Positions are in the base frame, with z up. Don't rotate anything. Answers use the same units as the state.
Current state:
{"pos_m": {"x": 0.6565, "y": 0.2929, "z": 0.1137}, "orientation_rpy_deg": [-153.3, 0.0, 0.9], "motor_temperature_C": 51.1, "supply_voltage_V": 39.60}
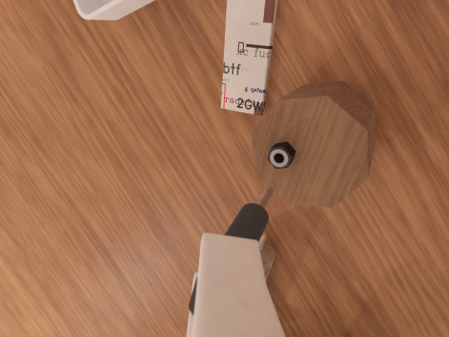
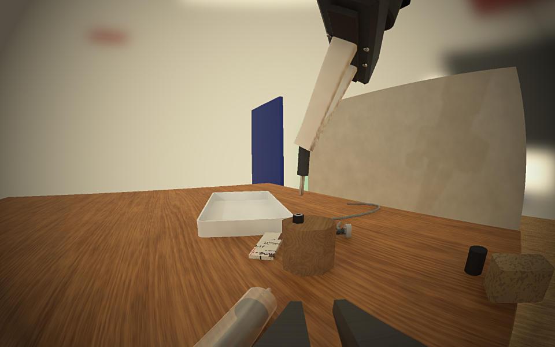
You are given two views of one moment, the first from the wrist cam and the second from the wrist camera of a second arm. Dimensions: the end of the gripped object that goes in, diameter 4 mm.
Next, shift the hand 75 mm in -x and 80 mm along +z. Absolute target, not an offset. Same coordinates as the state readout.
{"x": 0.5815, "y": 0.2929, "z": 0.1937}
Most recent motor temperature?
51.1 C
